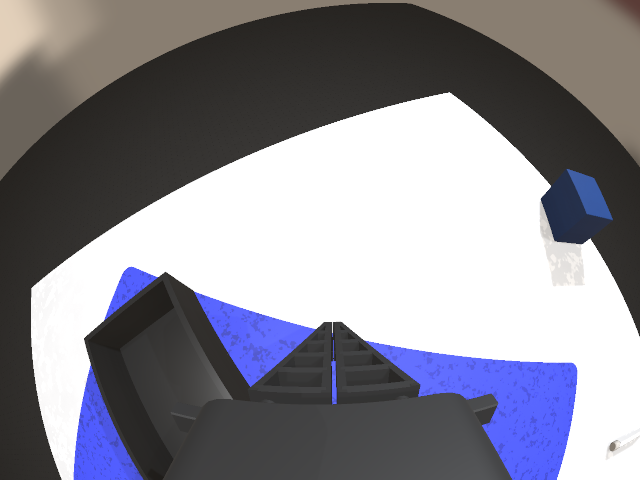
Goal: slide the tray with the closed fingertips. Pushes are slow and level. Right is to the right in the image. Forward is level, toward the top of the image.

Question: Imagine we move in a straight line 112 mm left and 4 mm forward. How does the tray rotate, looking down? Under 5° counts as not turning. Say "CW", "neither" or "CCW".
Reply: CCW

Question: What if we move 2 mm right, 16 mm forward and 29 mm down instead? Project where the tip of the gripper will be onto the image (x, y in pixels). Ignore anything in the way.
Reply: (335, 308)

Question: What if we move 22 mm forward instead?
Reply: (332, 285)

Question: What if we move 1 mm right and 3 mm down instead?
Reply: (334, 326)

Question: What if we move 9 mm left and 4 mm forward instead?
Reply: (314, 319)

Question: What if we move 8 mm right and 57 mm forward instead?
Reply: (343, 228)

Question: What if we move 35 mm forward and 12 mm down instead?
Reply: (331, 270)

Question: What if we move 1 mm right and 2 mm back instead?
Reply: (334, 330)

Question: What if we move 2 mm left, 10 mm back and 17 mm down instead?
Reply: (330, 348)
